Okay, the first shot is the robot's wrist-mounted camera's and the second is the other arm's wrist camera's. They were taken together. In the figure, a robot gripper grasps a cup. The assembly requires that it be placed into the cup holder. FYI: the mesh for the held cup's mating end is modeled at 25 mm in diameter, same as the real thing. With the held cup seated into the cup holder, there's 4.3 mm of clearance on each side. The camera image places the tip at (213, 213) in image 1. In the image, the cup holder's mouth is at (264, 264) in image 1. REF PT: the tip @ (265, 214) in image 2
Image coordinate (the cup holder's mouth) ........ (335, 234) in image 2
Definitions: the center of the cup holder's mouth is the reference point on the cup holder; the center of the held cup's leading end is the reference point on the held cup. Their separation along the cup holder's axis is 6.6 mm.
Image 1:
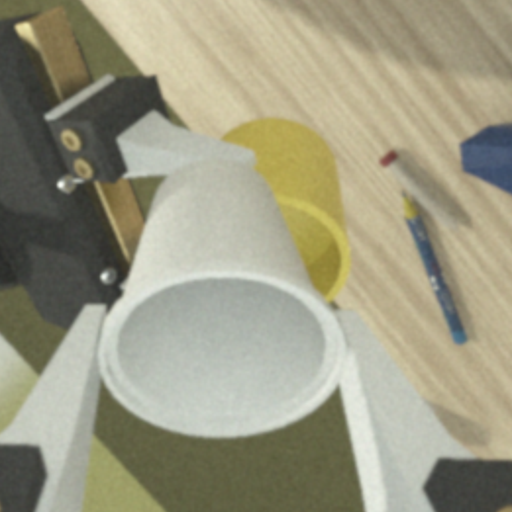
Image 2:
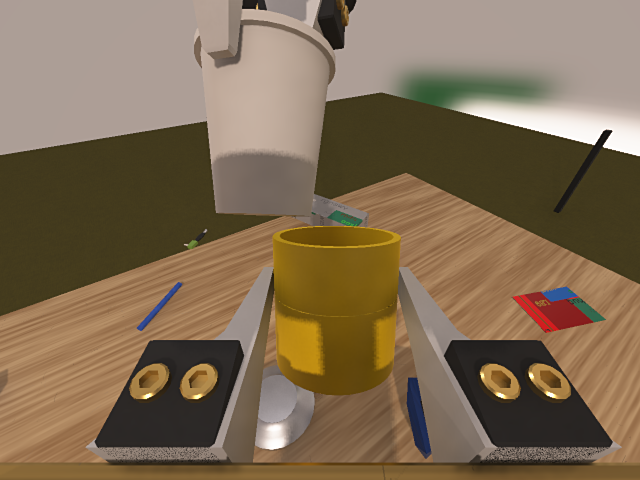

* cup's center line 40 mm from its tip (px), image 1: (220, 364)
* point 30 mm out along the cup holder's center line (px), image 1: (259, 363)
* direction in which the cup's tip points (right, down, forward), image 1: [0.04, -0.61, 0.79]
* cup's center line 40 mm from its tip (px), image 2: (268, 62)
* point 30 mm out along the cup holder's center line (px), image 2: (337, 128)
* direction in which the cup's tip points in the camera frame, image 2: [-0.03, 1.00, 0.07]
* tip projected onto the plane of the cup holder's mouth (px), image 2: (265, 238)
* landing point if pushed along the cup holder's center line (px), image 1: (216, 196)
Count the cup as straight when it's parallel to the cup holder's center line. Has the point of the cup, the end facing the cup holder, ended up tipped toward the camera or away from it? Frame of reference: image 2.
Toward the camera
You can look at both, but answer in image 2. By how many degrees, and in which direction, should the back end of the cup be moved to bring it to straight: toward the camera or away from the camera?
7°, toward the camera
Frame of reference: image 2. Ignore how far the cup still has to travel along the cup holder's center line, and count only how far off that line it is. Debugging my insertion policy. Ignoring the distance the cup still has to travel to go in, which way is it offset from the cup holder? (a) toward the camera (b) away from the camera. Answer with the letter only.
a
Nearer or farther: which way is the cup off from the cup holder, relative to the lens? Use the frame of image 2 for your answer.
Nearer
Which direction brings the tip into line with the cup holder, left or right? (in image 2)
right
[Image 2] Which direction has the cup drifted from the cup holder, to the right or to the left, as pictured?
It has drifted to the left.
